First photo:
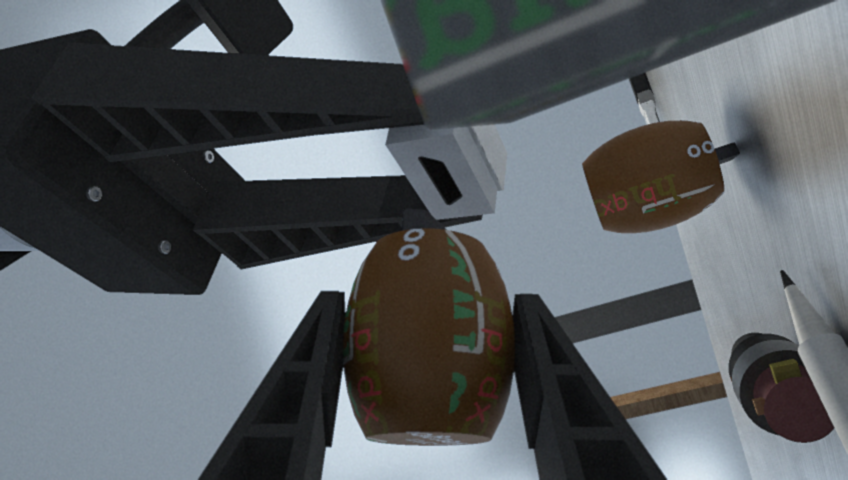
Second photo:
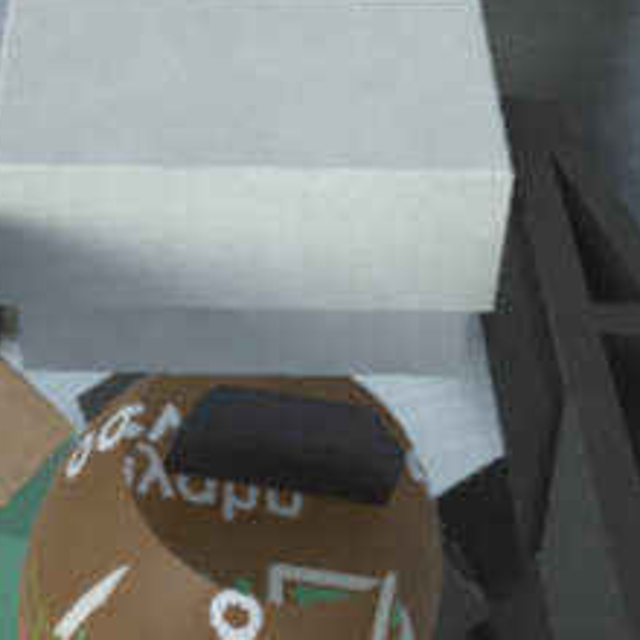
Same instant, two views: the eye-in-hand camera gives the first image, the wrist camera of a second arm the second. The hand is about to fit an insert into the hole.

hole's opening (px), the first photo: (442,181)
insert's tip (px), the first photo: (429,222)
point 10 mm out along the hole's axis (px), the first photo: (438,210)
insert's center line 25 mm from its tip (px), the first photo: (429,316)
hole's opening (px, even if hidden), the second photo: (239,287)
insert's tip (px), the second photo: (295,416)
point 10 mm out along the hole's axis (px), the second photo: (235,366)
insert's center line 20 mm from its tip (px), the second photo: (248,535)
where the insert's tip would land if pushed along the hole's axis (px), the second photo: (304,279)
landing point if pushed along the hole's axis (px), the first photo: (438,168)
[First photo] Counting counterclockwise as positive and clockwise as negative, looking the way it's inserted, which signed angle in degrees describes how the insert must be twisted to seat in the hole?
-2°
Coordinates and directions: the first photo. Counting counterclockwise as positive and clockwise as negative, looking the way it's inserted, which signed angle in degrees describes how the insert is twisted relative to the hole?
2°
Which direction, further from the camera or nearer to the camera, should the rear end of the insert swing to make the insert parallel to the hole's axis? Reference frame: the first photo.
nearer
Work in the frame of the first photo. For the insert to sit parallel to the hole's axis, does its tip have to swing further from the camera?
yes
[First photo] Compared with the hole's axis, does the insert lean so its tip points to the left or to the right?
left
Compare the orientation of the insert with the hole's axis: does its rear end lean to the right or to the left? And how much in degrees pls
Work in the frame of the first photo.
right, 8°
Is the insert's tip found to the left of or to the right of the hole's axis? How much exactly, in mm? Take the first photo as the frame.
left, 1.7 mm
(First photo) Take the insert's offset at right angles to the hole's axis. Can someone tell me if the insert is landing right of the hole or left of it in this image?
It's landing left of it.
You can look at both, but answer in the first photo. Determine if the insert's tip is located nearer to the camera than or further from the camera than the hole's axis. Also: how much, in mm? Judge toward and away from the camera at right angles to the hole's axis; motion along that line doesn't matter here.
nearer, 5.6 mm
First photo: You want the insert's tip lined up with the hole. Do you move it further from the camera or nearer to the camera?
further
